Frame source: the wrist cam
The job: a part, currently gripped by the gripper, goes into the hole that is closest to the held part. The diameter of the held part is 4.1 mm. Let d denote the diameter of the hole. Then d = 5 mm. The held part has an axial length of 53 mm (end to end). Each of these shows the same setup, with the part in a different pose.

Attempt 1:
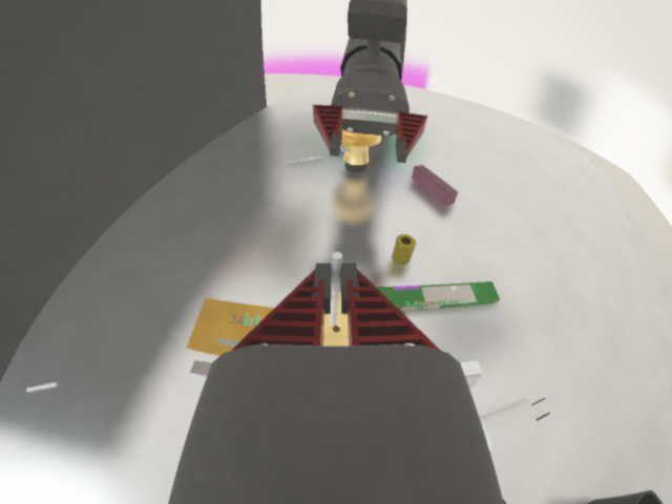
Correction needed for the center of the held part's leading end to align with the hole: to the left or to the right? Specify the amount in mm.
2.1 mm right

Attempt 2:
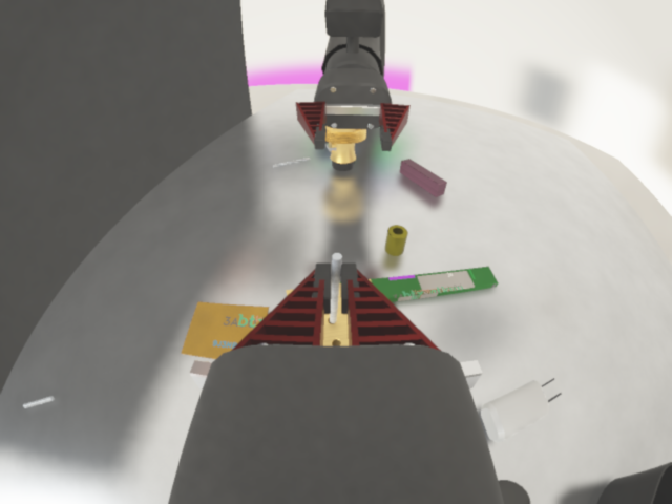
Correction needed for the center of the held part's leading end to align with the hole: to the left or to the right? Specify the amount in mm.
0.6 mm left

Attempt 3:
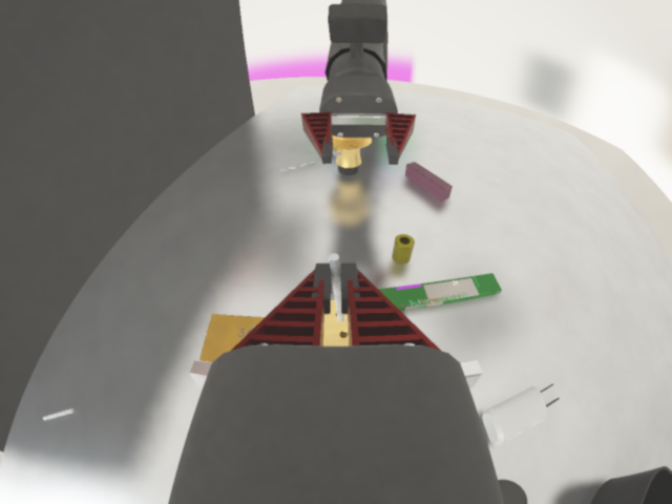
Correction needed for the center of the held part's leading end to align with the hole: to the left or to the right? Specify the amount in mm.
1.3 mm right

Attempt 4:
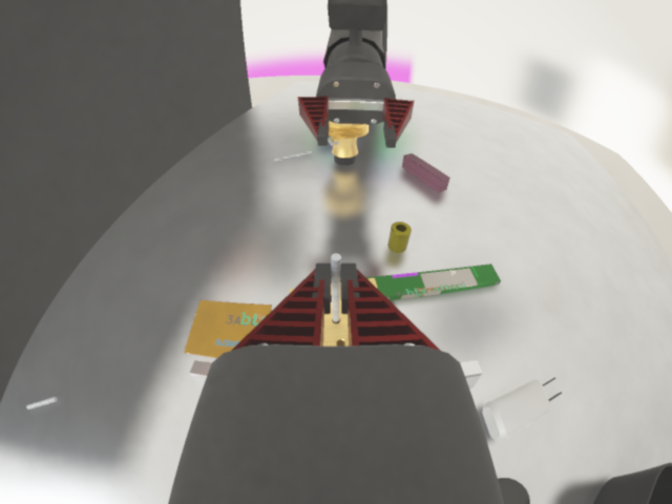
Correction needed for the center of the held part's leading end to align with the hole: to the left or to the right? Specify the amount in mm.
0.3 mm right

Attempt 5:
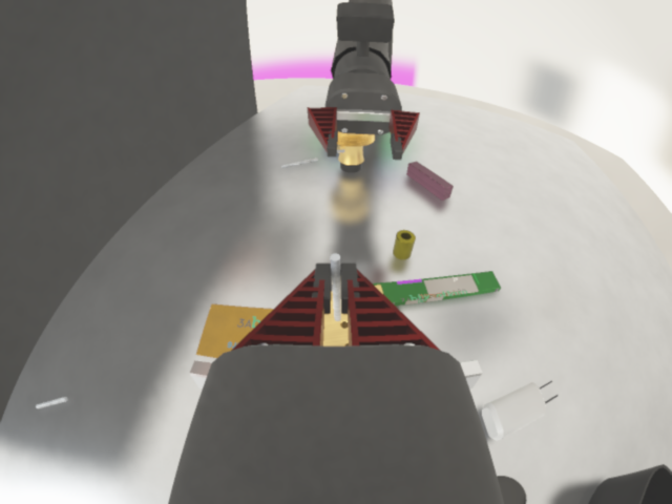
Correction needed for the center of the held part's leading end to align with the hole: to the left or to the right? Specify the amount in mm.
4.2 mm right

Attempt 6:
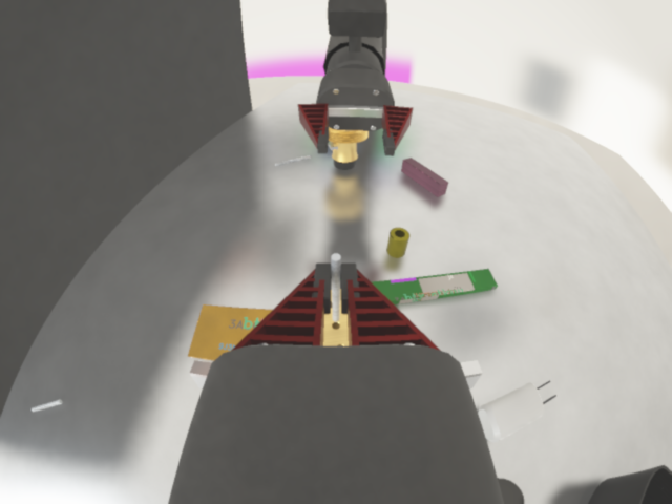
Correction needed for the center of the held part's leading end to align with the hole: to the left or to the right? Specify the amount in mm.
0.0 mm

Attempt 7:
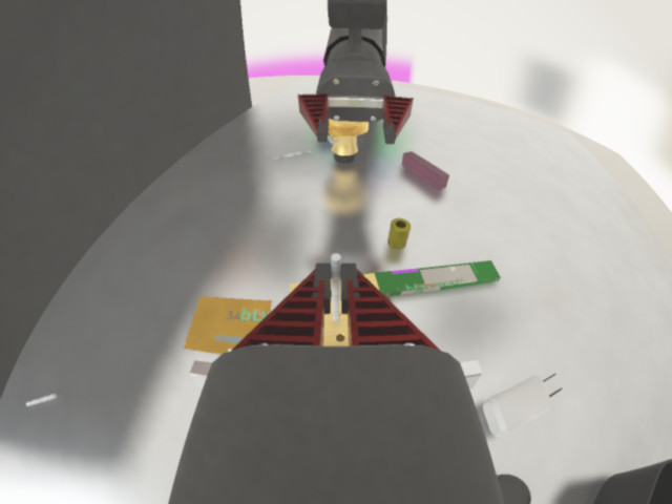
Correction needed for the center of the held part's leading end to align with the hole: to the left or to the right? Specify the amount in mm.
0.0 mm

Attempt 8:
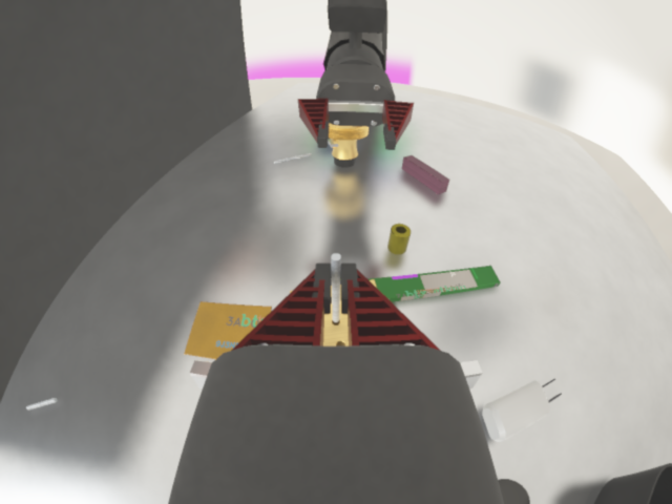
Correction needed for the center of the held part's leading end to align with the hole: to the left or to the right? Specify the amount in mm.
0.1 mm right
